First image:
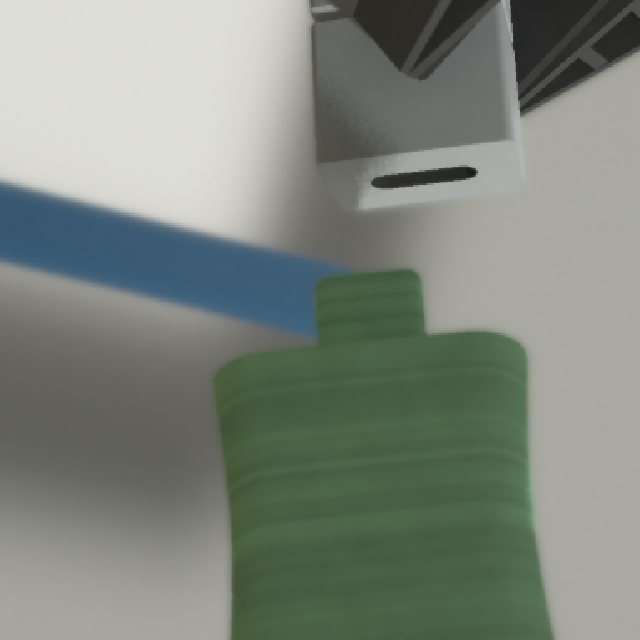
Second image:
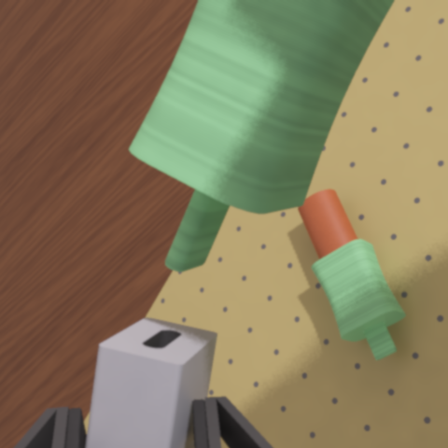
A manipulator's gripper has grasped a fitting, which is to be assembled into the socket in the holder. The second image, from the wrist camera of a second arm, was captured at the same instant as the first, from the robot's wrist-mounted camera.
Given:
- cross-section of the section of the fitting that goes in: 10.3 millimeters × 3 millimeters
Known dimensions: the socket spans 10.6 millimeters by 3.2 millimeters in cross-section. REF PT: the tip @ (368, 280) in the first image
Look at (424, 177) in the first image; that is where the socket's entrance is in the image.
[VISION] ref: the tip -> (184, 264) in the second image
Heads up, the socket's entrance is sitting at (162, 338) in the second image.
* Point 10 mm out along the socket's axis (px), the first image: (430, 273)
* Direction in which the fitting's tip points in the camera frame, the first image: [-0.11, -0.85, 0.51]
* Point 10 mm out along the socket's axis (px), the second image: (173, 269)
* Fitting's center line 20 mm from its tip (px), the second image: (239, 137)
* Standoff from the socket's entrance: 0.99 cm
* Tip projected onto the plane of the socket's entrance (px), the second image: (174, 329)
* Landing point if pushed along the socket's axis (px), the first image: (363, 185)
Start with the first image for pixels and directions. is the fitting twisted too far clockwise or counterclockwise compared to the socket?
clockwise
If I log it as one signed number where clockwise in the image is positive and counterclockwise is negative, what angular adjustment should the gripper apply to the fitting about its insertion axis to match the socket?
-8°
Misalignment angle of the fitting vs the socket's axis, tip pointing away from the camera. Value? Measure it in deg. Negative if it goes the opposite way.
16
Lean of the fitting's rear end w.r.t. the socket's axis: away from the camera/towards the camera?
Towards
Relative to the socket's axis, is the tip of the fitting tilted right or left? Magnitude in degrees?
1 degree left
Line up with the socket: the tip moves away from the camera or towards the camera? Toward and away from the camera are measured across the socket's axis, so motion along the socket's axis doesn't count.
Towards
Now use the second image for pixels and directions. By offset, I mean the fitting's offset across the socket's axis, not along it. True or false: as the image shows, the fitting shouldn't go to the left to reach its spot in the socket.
False
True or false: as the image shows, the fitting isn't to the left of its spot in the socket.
True
